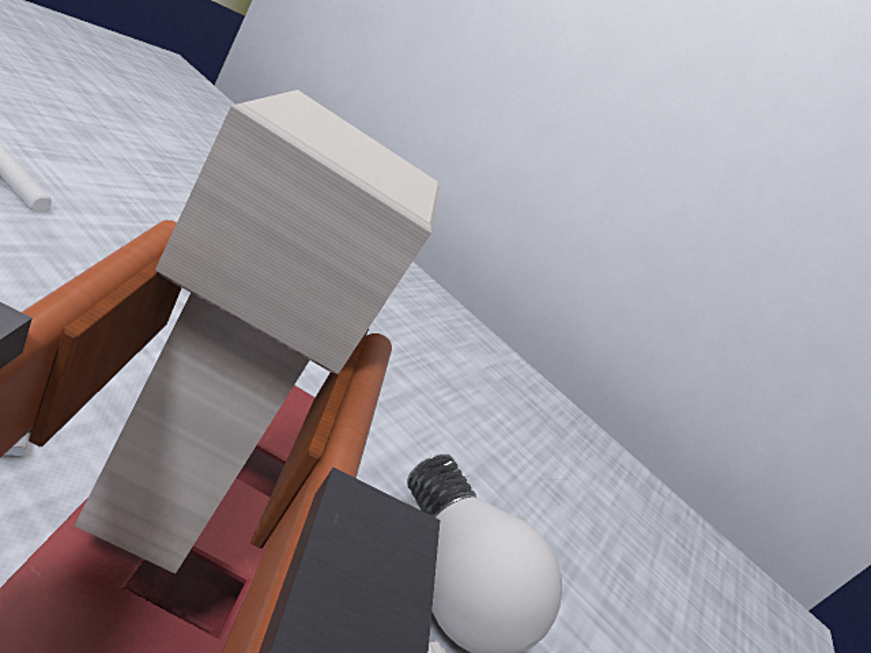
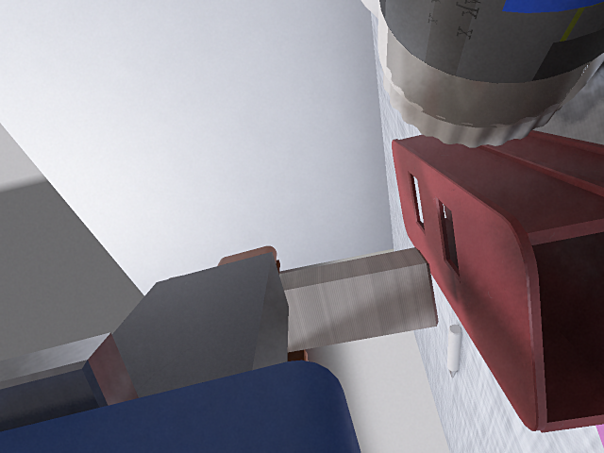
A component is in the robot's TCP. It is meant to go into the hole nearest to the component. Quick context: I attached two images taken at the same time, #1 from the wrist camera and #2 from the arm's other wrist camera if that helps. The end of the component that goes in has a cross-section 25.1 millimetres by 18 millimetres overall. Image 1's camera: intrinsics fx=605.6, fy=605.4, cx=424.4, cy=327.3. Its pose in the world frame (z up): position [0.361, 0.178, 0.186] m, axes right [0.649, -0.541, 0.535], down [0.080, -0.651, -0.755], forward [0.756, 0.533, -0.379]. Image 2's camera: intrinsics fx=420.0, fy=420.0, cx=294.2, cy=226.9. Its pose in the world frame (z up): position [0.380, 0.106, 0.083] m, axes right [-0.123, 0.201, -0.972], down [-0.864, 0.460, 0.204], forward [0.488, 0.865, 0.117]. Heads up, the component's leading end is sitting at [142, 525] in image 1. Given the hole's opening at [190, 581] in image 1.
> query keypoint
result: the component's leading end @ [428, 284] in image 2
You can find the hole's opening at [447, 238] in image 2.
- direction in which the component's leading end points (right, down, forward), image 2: [0.97, -0.20, -0.12]

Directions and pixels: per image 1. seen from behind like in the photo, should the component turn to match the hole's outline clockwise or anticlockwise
clockwise

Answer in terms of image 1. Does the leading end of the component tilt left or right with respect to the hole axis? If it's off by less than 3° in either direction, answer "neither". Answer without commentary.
neither
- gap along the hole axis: 8.9 mm

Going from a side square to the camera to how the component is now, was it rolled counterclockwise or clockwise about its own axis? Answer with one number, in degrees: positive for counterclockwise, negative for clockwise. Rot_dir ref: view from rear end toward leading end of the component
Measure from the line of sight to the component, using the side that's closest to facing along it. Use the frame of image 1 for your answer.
-3.7

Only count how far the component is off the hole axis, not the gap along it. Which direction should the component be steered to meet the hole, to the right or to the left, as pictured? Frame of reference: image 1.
It should be steered to the right.
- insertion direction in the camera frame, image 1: [-0.54, 0.75, 0.38]
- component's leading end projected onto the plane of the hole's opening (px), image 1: [129, 548]

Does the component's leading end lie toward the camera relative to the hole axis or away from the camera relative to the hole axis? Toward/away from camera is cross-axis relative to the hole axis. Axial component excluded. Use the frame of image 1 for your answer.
away
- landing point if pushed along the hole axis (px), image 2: [452, 280]
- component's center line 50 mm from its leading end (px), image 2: [300, 308]
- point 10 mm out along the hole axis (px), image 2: [419, 243]

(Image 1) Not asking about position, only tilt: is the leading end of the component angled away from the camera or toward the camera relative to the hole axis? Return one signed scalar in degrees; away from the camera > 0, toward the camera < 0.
0.0
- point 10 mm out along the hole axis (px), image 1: [206, 557]
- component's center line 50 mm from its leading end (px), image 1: [226, 378]
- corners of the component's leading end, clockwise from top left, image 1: [115, 483], [197, 523], [171, 570], [80, 527]

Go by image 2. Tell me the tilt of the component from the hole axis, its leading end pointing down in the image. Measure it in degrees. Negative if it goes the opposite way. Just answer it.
0.0
